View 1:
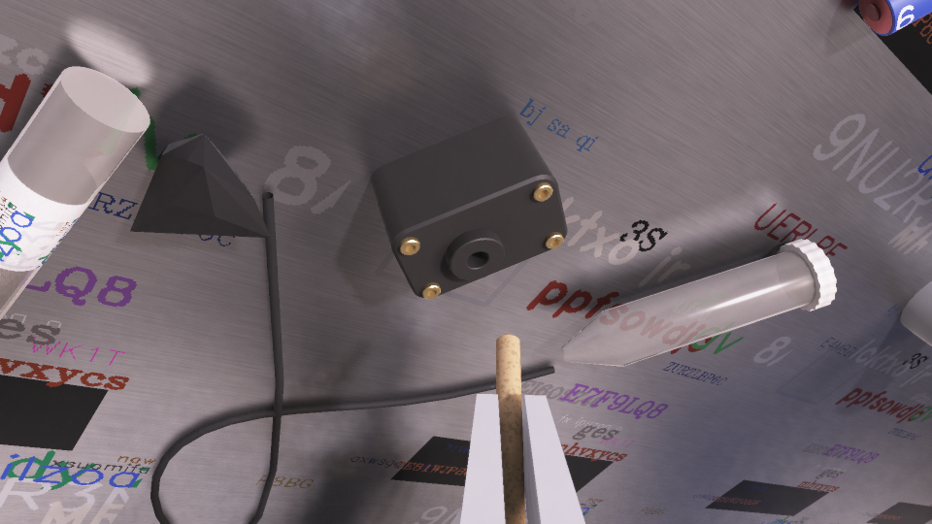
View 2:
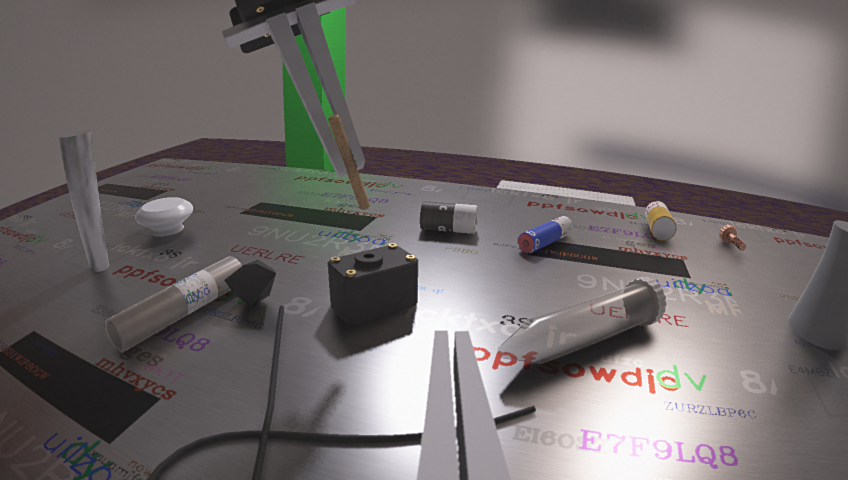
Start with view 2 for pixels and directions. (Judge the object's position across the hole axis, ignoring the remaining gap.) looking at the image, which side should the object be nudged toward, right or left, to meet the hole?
right
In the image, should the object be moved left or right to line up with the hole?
Right
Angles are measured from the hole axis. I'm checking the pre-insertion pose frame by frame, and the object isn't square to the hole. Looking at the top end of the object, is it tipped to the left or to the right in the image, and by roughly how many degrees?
To the left, about 16.8°
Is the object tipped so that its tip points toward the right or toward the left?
Its tip points toward the right.
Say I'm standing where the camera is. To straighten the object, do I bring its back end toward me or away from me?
Away
